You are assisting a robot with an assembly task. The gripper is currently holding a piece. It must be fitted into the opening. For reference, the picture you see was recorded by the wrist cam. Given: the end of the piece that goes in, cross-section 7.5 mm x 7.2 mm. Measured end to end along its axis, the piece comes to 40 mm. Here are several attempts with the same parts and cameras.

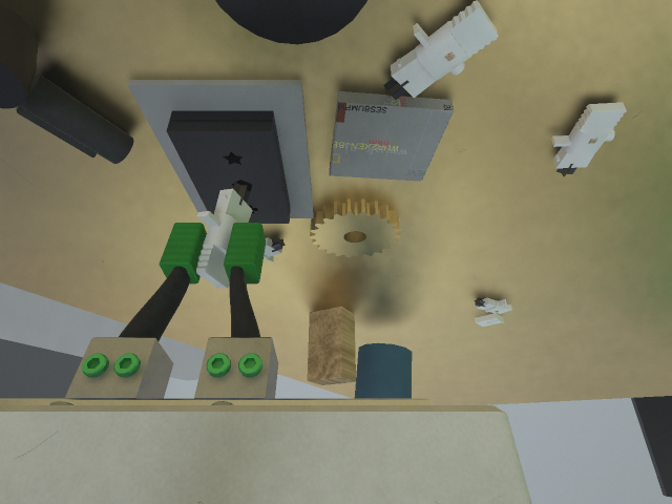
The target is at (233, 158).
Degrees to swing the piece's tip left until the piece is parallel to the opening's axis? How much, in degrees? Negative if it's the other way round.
7.6
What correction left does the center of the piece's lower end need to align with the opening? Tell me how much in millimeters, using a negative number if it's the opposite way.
4.6
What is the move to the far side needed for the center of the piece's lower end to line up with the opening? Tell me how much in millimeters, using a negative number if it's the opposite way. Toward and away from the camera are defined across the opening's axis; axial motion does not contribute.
9.0
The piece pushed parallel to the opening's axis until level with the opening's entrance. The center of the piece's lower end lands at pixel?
(246, 147)

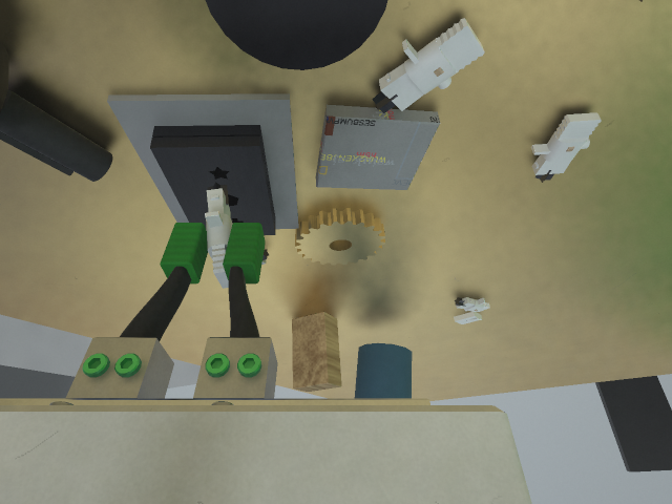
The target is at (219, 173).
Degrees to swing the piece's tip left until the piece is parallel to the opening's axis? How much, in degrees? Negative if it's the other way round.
-7.1
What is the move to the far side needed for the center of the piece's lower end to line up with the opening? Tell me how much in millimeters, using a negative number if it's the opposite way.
7.9
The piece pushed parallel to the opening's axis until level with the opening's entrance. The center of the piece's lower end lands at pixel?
(220, 161)

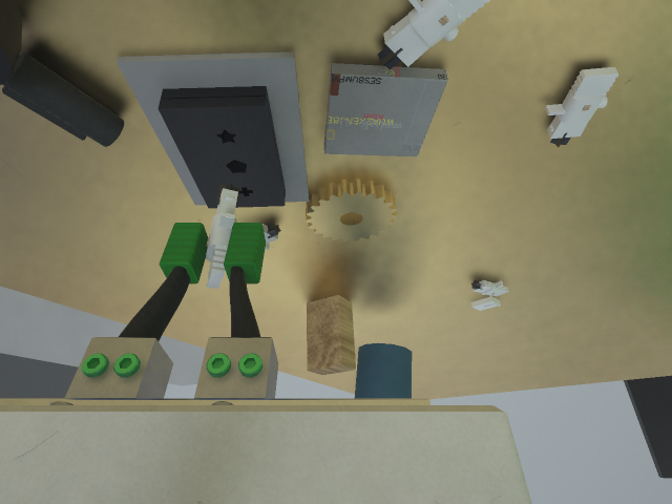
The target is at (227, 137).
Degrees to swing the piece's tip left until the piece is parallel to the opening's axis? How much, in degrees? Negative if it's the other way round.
2.0
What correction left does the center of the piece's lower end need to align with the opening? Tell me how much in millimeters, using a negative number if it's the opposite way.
3.0
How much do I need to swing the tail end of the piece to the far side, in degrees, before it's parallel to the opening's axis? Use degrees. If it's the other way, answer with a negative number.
0.1
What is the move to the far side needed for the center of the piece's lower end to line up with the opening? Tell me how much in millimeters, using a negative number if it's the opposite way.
1.9
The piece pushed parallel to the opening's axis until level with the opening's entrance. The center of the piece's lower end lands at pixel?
(234, 135)

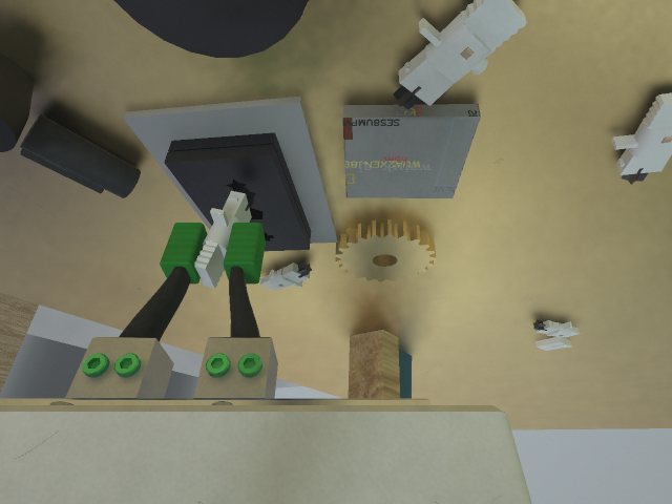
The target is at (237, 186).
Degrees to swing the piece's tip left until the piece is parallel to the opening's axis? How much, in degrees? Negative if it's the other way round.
12.4
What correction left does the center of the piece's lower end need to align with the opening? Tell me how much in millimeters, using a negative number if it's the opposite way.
4.2
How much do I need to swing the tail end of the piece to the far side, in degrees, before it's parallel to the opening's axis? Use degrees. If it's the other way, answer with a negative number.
1.8
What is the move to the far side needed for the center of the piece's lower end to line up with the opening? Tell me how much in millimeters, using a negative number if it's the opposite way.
1.7
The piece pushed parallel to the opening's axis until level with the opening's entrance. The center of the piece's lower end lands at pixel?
(248, 186)
